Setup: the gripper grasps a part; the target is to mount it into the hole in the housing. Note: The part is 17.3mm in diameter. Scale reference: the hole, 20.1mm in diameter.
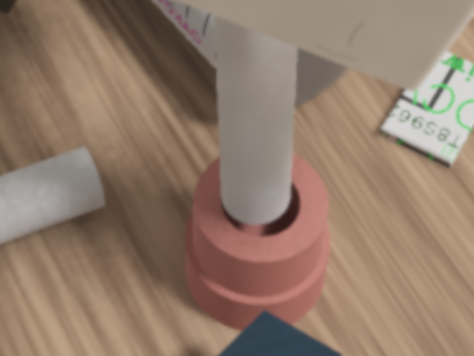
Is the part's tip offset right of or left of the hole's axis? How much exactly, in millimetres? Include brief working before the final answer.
Tip at (255, 193), hole at (260, 201)
Gap along the axis ≈ 3.2 mm
Pushed straight in, it lands at (255, 200)
Its miss has a component of 5.8 px left
Scale that way ≈ 3.98 px/mm
Offset = 5.8 / 3.98 = 1.5 mm
Answer: Left, 1.5 mm
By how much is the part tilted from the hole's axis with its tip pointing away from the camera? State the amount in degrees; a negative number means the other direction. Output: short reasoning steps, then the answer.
Tip at (255, 193)
50 mm back along its center line: (256, 83)
If it were straight, that would be at (265, 72)
The difference has a component of 10.9 px closer to the camera
At about 3.65 px/mm, that's 10.9 / 3.65 = 3.0 mm
Its top leans asin(3.0 / 50) = 3° that way, so its tip points farther from the camera
Answer: +3
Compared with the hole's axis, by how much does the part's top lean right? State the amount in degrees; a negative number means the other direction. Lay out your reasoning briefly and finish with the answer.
Tip at (255, 193)
50 mm back along its center line: (256, 83)
If it were straight, that would be at (265, 72)
The difference has a component of 8.1 px left
At about 4.55 px/mm, that's 8.1 / 4.55 = 1.8 mm
Its top leans asin(1.8 / 50) = 2° that way, so its tip points right
Answer: -2
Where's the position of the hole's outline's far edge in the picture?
(263, 168)
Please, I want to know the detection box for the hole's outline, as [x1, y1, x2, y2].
[221, 168, 300, 236]
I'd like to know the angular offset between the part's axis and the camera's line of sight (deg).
29 degrees
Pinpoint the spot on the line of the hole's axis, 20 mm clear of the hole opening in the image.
(264, 157)
